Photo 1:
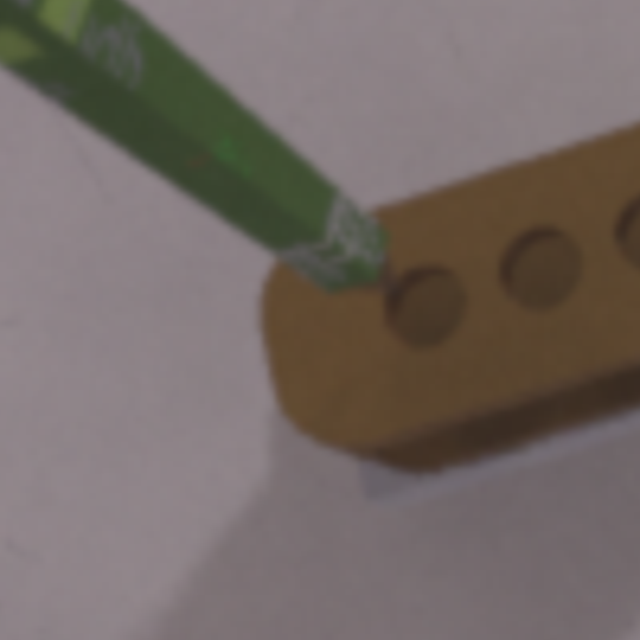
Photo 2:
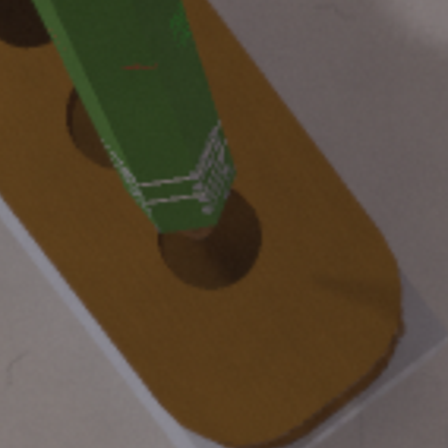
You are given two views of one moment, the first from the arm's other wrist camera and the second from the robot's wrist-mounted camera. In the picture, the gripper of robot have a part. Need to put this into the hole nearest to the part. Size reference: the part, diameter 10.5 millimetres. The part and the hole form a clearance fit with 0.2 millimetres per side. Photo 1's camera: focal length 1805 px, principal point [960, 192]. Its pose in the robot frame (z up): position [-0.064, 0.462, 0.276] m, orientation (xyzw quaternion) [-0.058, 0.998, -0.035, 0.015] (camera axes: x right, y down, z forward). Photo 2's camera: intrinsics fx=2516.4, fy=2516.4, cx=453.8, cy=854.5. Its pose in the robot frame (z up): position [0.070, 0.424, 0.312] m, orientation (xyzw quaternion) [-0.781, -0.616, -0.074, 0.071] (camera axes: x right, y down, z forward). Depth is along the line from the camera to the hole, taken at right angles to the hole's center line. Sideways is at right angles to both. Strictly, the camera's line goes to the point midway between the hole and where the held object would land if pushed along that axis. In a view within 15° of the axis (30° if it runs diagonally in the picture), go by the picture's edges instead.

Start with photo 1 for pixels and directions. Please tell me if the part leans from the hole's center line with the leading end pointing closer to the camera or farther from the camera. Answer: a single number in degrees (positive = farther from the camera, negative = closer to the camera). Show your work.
Leading end at [395, 289]
50 mm back along its center line: [252, 177]
If it were straight, that would be at [190, 165]
The difference has a component of 55.6 px closer to the camera
At about 9.29 px/mm, that's 55.6 / 9.29 = 6.0 mm
Its rear end leans asin(6.0 / 50) = 7° that way, so its leading end points farther from the camera
Answer: 7
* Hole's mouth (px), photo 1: [424, 306]
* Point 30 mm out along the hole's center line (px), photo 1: [321, 243]
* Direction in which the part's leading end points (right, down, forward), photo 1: [-0.03, 0.27, 0.96]
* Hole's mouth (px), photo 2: [209, 236]
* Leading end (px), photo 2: [203, 236]
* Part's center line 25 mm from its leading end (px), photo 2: [176, 169]
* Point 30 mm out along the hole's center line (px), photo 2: [184, 198]
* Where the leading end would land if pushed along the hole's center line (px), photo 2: [209, 244]
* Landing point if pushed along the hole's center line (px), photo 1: [418, 303]
